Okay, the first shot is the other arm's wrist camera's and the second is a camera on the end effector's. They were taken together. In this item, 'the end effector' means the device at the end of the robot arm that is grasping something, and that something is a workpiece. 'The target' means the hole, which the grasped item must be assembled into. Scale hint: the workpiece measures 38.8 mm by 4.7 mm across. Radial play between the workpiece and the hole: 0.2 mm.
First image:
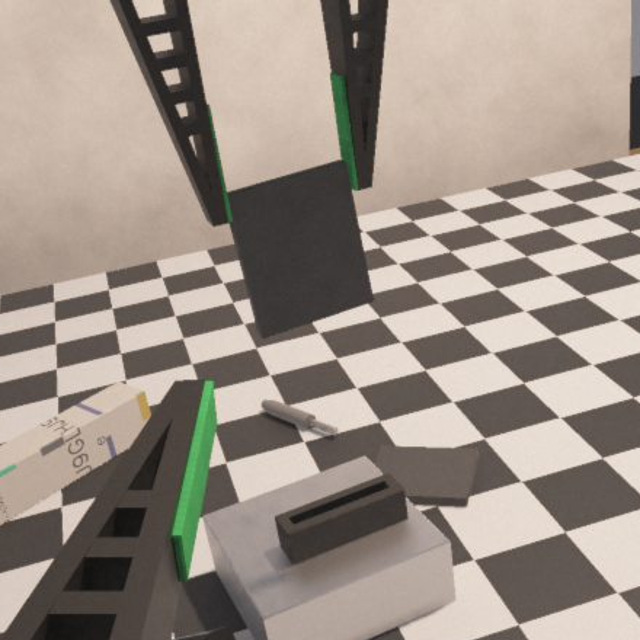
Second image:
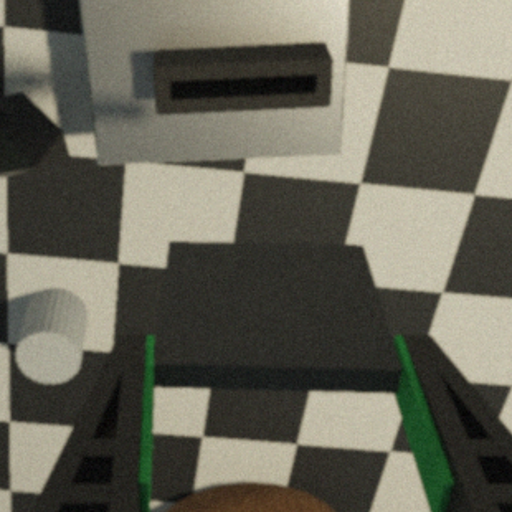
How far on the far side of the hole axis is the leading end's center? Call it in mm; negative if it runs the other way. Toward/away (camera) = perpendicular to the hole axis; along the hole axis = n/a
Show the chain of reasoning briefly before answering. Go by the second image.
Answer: The second image: leading end at (265, 253), hole at (243, 87)
The first image: leading end at (317, 318), hole at (339, 502)
Let g be the gap along the axis, d the offset away from the second image's camera, and s the offset to the right in the second image
s ≈ -0.9 mm
In the second image it looks 32.5 mm out along the axis: 0.34 g + 0.94 d + 0.01 s = 32.5
In the first image it looks 58.9 mm out along the axis: 0.82 g - 0.51 d + 0.27 s = 58.9
Solving: g = 76.4 mm, d = 6.9 mm
=> 6.9

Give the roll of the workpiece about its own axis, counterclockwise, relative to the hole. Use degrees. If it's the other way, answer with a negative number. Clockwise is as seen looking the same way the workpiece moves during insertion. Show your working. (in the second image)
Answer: Across its leading end, its midline runs from (169, 251) to (361, 255)
Matched to the hole, that would run from (169, 255) to (362, 250)
So it's rolled about 3° clockwise
=> -3

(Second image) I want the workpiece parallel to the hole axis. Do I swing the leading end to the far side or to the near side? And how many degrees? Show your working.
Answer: If it were straight, the workpiece would be seen about 30° from end-on
It's seen about 25° from end-on
Its rear end leans 30 - 25 = 5° to the near side, so its leading end points to the far side
=> near side, 5°
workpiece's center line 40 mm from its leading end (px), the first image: (288, 196)
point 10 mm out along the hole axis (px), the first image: (336, 479)
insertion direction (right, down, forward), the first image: [0.13, 0.87, 0.48]
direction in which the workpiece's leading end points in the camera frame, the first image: [0.20, 0.88, 0.42]
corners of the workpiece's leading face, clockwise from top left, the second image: (169, 240), (363, 244), (360, 265), (169, 261)
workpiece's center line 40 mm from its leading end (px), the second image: (274, 358)
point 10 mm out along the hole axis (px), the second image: (245, 100)
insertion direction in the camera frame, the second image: [0.00, -0.59, 0.81]
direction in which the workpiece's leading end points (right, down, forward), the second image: [0.04, -0.52, 0.85]
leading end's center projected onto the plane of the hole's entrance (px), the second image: (243, 111)
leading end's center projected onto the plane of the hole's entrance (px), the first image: (348, 511)
